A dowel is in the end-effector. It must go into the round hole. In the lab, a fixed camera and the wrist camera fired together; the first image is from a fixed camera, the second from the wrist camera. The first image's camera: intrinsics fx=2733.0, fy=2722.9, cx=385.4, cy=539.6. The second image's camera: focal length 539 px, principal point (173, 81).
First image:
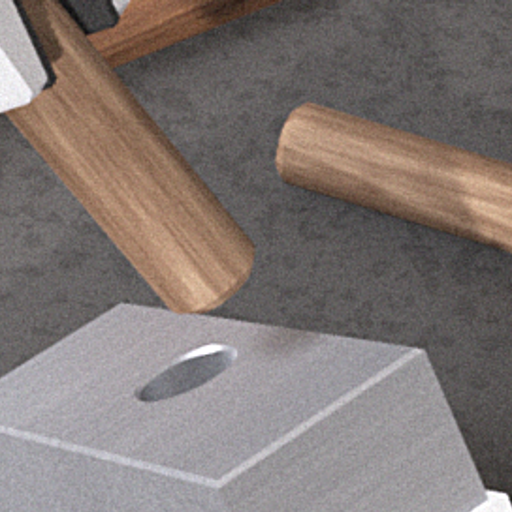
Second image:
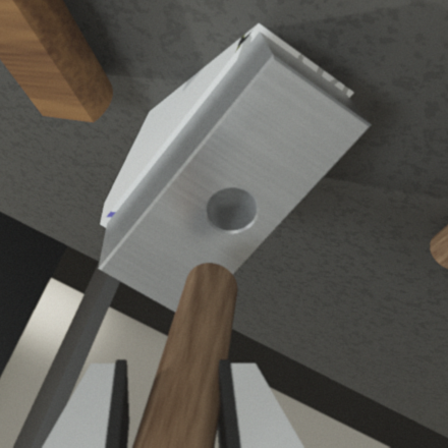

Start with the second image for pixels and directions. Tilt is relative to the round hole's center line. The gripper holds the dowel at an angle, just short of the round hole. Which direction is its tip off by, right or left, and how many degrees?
Right, 10 degrees

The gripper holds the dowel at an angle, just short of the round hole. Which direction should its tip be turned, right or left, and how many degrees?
Left, 10 degrees

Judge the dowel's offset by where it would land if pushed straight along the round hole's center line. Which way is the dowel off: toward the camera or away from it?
Away from the camera, 11.6 mm.

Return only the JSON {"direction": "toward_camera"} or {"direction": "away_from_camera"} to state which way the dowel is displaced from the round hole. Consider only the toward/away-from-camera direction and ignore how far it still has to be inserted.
{"direction": "away_from_camera"}

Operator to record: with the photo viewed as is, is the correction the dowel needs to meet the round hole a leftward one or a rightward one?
Rightward

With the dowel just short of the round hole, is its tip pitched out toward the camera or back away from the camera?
Back away from the camera

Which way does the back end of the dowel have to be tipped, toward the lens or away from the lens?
Away from the lens

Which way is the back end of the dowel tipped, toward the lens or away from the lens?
Toward the lens
